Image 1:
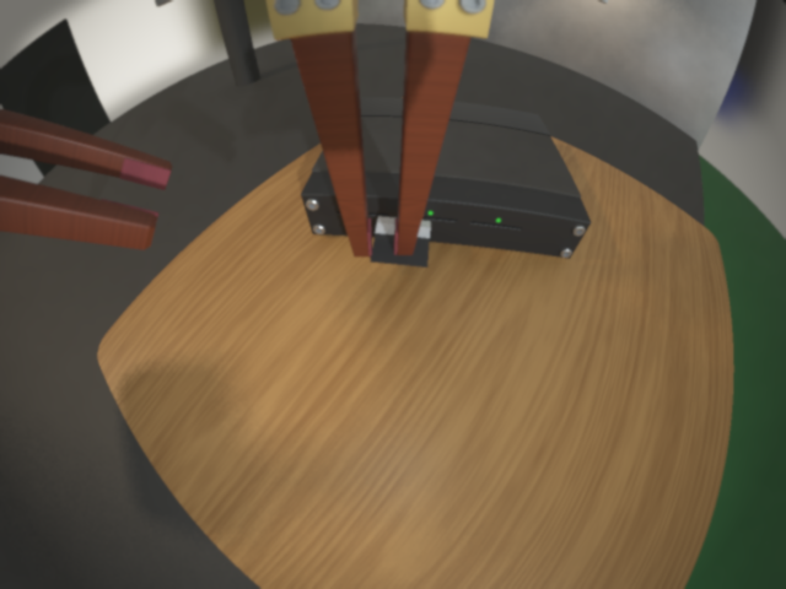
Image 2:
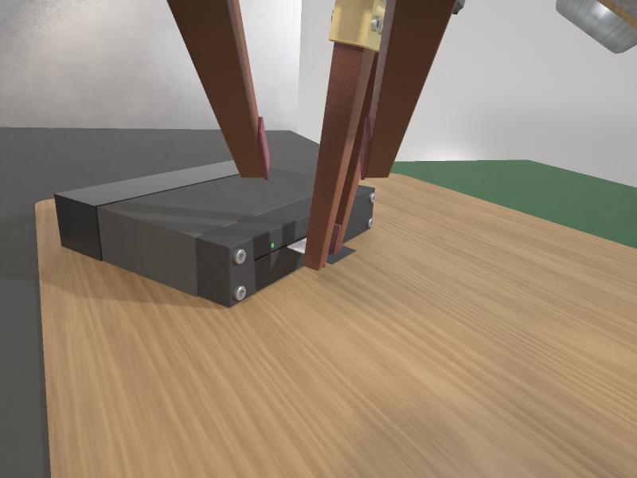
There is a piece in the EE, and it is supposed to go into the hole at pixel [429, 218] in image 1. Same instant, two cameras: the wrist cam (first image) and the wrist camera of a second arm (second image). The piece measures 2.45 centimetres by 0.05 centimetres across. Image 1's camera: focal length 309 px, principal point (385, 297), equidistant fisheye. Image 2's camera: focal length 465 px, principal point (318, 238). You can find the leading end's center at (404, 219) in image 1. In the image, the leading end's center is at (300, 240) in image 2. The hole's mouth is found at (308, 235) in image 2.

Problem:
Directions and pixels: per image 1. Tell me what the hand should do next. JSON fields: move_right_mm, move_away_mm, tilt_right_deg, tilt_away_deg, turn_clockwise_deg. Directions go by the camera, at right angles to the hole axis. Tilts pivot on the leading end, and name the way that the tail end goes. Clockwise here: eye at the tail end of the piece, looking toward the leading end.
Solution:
{"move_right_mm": 11.9, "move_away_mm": 0.5, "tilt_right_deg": 0, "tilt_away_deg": -5, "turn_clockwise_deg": -1}
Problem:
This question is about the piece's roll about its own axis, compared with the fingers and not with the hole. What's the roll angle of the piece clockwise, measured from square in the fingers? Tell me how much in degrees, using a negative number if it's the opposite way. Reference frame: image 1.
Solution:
-1
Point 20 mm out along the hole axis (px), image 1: (428, 249)
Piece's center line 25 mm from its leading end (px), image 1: (398, 263)
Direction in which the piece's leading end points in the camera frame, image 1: [0.13, -0.89, 0.45]
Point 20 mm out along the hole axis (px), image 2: (341, 243)
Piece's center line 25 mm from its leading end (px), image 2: (343, 256)
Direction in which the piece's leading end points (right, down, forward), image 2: [-0.84, -0.31, 0.45]
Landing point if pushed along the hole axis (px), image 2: (296, 239)
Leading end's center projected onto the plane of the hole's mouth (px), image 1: (404, 215)
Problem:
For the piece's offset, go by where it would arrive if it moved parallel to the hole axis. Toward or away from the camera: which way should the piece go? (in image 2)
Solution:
Away from the camera
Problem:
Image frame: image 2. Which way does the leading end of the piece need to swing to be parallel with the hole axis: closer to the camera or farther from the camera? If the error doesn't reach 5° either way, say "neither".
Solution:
neither
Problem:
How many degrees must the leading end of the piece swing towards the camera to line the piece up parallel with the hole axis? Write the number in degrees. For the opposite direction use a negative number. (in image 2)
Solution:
-2
